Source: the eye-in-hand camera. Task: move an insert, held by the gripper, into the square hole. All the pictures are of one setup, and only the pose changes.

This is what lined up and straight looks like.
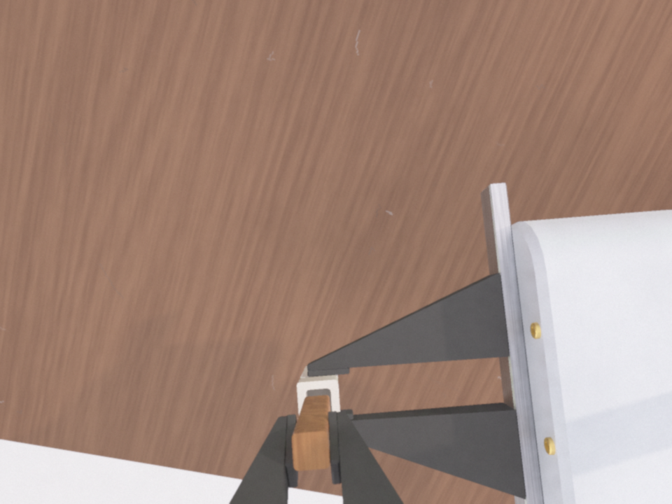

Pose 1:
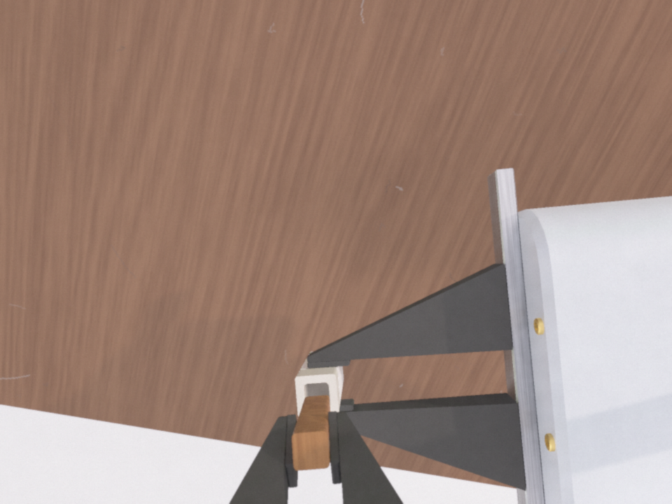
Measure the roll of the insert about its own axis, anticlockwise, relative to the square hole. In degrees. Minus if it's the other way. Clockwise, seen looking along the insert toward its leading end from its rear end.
0
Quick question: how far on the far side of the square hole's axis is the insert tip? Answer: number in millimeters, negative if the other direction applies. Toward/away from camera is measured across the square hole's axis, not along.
1
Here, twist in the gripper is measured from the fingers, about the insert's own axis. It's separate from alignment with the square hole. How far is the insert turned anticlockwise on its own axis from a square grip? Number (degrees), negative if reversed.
0
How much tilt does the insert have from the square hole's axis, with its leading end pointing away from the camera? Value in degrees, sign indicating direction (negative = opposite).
6
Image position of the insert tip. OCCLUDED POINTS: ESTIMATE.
(317, 408)
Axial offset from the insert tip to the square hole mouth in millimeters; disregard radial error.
11 mm

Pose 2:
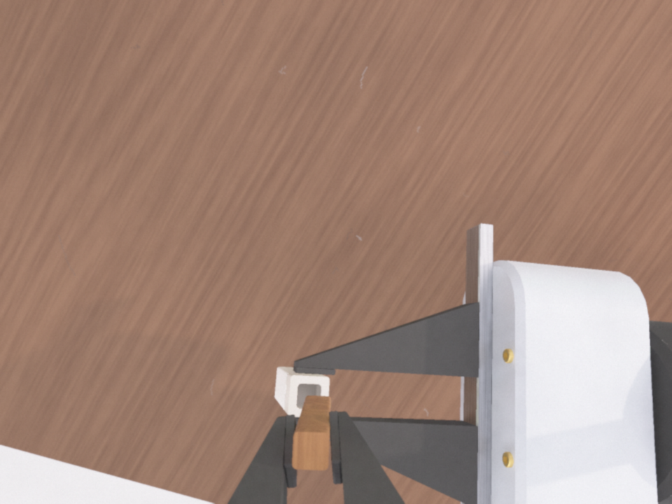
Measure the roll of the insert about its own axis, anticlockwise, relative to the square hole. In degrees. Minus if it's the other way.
2
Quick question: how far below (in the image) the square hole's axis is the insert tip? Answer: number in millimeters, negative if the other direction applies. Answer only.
2
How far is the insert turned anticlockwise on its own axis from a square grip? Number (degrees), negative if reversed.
-7
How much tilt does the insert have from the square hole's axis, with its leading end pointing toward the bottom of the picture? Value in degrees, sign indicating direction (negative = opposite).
-3
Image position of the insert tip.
(317, 408)
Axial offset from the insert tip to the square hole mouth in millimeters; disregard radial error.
Can't tell exactly from nearly end-on: about 5 to 23 mm. A look from the side would settle it.
